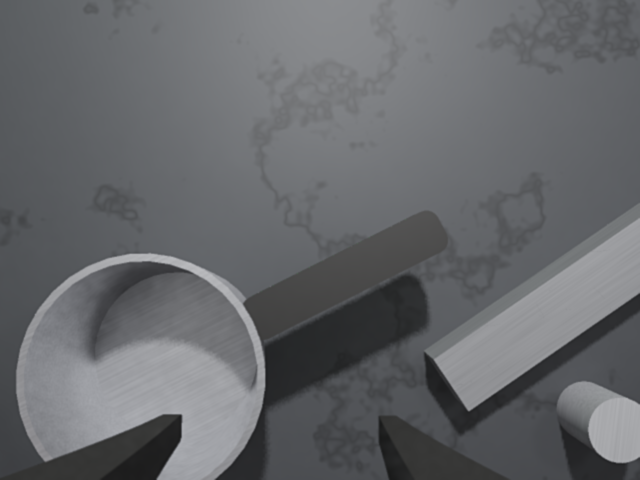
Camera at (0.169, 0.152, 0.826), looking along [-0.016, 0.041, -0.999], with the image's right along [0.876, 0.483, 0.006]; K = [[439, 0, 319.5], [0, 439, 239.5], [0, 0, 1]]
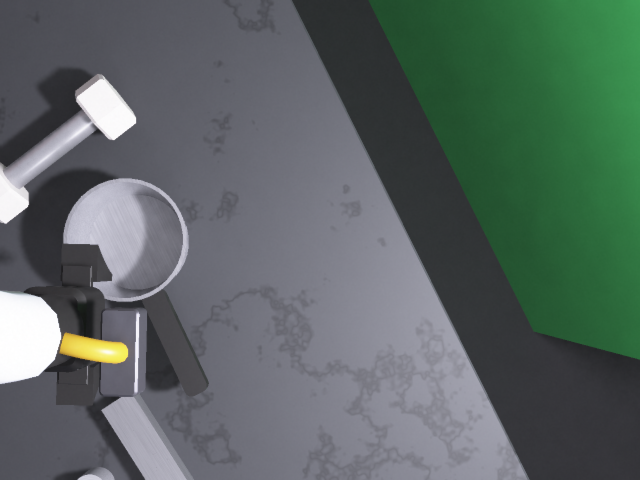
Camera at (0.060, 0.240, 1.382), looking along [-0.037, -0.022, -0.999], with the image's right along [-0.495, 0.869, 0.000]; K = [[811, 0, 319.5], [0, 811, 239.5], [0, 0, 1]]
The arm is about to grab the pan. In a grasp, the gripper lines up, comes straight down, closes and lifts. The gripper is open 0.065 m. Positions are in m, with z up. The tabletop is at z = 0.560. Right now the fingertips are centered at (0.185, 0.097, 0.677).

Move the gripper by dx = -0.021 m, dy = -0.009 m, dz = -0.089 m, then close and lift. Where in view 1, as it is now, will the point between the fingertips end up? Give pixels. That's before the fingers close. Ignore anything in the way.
(251, 358)

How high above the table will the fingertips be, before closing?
0.028 m

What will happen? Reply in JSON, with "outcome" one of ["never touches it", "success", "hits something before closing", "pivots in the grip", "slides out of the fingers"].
{"outcome": "success"}

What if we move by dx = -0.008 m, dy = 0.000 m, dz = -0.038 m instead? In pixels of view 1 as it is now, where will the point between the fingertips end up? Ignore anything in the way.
(271, 383)

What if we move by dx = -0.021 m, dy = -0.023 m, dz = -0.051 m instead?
(223, 407)

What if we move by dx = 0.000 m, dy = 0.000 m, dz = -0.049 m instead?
(289, 385)

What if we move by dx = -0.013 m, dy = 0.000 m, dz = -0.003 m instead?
(246, 404)
